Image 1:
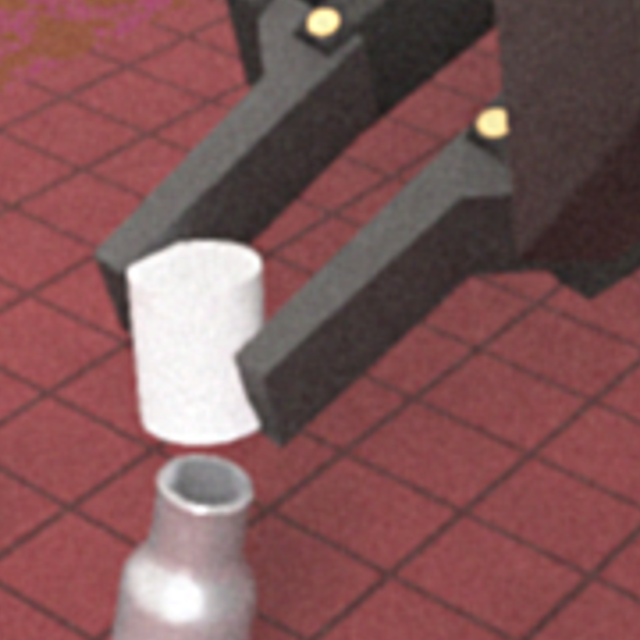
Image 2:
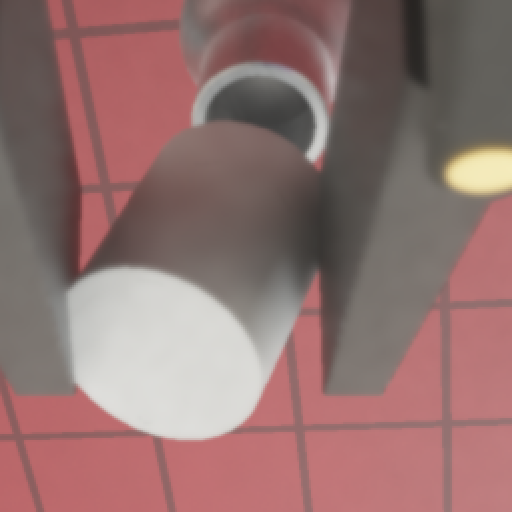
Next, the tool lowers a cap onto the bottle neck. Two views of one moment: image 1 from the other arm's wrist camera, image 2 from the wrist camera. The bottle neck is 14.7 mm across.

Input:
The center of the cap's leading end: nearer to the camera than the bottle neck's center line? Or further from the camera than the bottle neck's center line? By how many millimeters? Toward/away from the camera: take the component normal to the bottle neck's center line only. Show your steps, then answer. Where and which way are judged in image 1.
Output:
Image 1: leading end at (205, 414), bottle neck at (205, 482)
Image 2: leading end at (241, 205), bottle neck at (259, 126)
Let g be the gap along the axis, d the offset away from image 1's camera, and s the offset to the right in image 1
s ≈ -1.6 mm
In image 1 it looks 10.2 mm out along the axis: 0.81 g + 0.59 d = 10.2
In image 2 it looks 7.9 mm out along the axis: 0.5 g - 0.64 d - 0.58 s = 7.9
Solving: g = 13.1 mm, d = -0.7 mm
Answer: 0.7 mm nearer

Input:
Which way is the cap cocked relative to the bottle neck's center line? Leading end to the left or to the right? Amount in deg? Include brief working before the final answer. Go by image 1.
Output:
Leading end at (205, 414)
20 mm back along its center line: (196, 294)
If it were straight, that would be at (223, 304)
The difference has a component of 28.5 px to the left
At about 6.8 px/mm, that's 28.5 / 6.8 = 4.2 mm
Its tail end leans asin(4.2 / 20) = 12° that way, so its leading end points to the right
Answer: 12° right

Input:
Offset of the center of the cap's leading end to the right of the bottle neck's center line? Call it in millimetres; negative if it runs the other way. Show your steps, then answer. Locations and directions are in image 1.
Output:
Leading end at (205, 414), bottle neck at (205, 482)
Gap along the axis ≈ 13.0 mm
Pushed straight on, it lands at (195, 482)
Its miss has a component of 10.6 px to the left
Scale that way ≈ 6.48 px/mm
Offset = 10.6 / 6.48 = 1.6 mm
Answer: -1.6

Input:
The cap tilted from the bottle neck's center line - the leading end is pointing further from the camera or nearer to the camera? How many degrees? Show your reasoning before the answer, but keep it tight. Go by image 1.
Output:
If it were straight, the cap would be seen about 56° from end-on
It's seen about 63° from end-on
Its tail end leans 63 - 56 = 7° further from the camera, so its leading end points nearer to the camera
Answer: 7° nearer

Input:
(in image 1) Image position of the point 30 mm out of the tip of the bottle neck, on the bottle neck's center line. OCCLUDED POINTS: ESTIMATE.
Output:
(232, 320)

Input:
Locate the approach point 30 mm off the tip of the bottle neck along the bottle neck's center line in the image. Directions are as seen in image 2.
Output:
(238, 295)

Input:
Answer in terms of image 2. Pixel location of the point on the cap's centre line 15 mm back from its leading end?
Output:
(192, 294)

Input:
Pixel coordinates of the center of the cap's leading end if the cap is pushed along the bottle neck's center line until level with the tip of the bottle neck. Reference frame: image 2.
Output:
(250, 138)

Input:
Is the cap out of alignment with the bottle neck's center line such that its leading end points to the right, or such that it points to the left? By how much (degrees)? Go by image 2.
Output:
13° right
